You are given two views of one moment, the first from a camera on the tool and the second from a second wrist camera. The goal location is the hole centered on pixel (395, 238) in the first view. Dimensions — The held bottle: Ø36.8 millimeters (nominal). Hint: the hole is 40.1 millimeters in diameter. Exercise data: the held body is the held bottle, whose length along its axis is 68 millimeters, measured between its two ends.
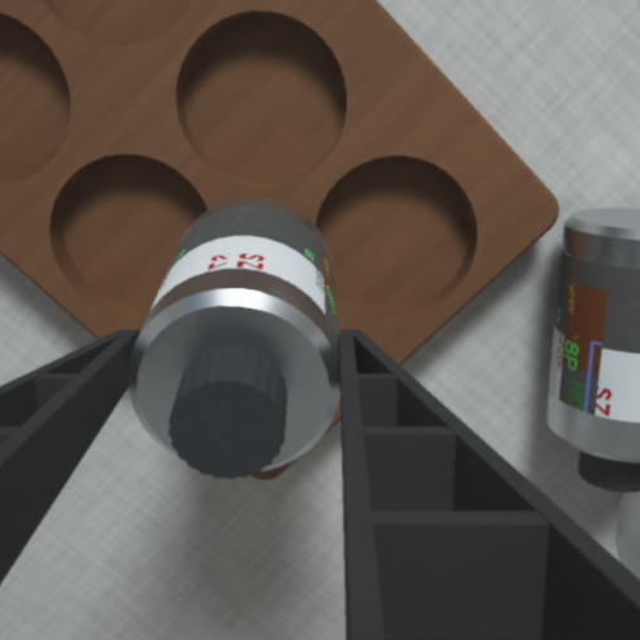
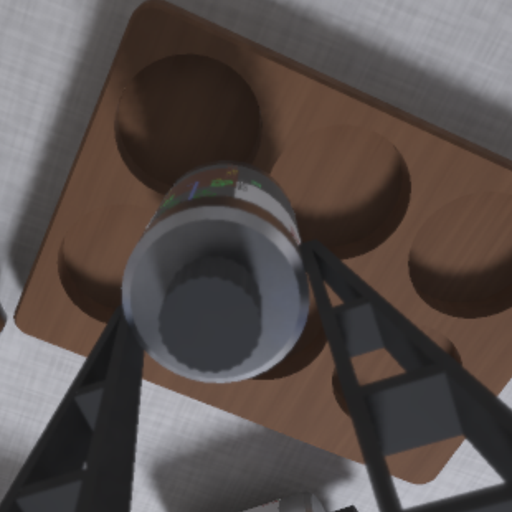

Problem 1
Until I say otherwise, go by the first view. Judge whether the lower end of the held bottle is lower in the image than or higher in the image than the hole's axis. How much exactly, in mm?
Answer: lower, 5.7 mm
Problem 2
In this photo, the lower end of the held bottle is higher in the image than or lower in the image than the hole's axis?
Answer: lower
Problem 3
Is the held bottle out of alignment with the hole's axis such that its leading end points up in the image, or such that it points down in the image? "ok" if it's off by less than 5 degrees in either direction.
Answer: up
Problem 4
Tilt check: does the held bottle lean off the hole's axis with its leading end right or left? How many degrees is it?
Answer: left, 1 degree
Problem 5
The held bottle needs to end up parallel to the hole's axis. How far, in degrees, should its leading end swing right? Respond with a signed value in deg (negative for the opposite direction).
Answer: +1
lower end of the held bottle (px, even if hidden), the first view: (255, 270)
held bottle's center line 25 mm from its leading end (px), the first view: (247, 315)
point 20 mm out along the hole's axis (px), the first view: (402, 255)
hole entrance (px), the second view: (125, 267)
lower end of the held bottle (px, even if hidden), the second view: (226, 226)
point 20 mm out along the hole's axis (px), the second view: (116, 300)
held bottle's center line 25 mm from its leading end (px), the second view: (221, 253)
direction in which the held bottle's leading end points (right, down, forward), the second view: [0.11, -0.26, 0.96]
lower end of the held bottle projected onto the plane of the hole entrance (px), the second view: (225, 213)
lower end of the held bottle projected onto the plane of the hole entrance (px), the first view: (258, 261)
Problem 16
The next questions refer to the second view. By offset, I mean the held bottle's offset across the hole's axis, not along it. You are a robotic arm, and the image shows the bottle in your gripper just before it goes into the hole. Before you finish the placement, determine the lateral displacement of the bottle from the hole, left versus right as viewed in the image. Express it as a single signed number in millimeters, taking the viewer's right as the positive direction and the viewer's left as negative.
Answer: +27.1 mm
